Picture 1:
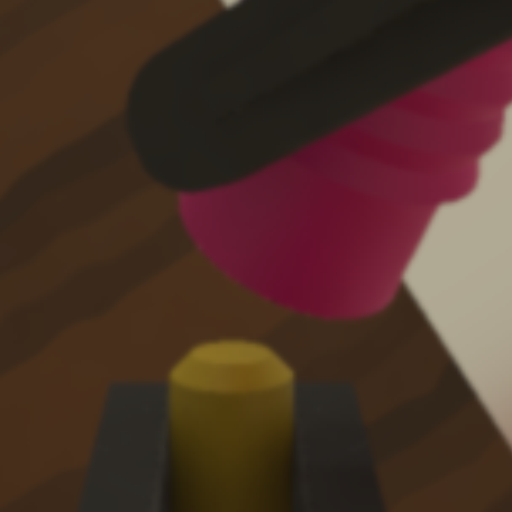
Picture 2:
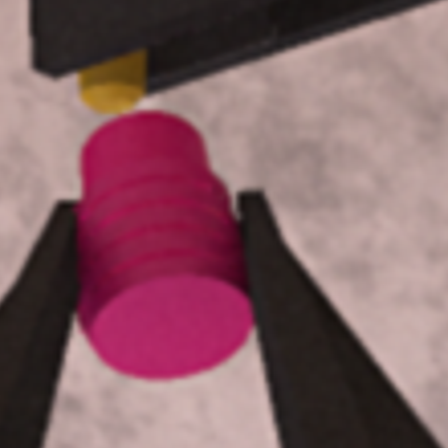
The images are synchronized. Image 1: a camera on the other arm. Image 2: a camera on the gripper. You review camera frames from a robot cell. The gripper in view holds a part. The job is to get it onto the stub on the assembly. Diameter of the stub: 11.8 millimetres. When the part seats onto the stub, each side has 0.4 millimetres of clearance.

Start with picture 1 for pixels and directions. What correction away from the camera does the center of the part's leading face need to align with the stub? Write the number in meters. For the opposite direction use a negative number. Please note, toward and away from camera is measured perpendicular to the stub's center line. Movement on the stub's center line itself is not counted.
0.0093
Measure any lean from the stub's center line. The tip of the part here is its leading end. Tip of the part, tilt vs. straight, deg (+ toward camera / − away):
-22°
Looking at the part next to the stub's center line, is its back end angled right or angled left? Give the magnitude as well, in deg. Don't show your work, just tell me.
22 degrees right
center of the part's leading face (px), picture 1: [287, 240]
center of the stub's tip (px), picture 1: [231, 352]
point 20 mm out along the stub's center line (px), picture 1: [231, 144]
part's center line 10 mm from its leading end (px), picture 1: [330, 150]
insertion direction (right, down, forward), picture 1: [0.00, 1.00, -0.05]
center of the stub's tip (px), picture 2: [112, 106]
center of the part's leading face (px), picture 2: [143, 158]
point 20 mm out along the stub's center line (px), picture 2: [116, 217]
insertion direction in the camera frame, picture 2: [-0.05, -0.96, 0.29]
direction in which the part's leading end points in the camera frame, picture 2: [-0.13, -0.67, 0.73]
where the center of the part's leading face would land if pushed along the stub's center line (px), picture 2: [140, 86]
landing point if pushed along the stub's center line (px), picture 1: [287, 381]
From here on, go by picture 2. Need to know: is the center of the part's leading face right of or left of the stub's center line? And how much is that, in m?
0.0048 m right
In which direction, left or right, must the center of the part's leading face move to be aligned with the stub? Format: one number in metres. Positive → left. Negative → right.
0.0048
